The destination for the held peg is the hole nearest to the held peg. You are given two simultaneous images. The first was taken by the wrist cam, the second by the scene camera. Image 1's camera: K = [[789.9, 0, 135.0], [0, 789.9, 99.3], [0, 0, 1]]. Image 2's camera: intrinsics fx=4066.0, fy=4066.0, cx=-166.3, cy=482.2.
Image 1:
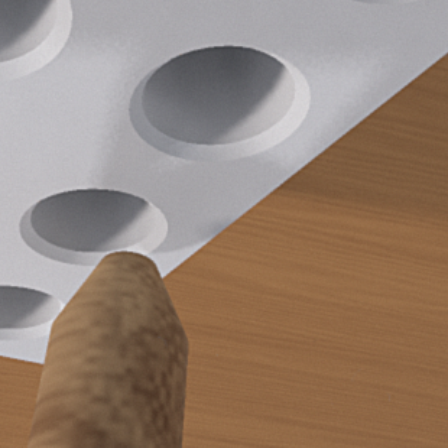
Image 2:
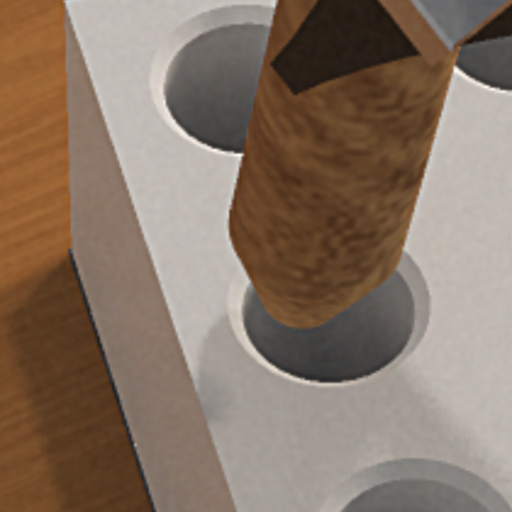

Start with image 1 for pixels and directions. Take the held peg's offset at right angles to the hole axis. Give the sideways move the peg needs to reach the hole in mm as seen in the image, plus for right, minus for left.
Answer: -6.6 mm

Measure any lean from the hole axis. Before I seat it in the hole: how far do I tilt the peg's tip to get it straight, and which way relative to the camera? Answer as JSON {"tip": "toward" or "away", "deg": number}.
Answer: {"tip": "toward", "deg": 3}

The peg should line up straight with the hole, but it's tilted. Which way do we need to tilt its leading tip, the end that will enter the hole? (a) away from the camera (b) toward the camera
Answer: b

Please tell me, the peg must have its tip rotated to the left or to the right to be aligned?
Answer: To the left.

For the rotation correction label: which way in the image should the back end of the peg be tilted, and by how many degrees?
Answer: Right, 8°

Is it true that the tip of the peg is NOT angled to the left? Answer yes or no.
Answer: yes
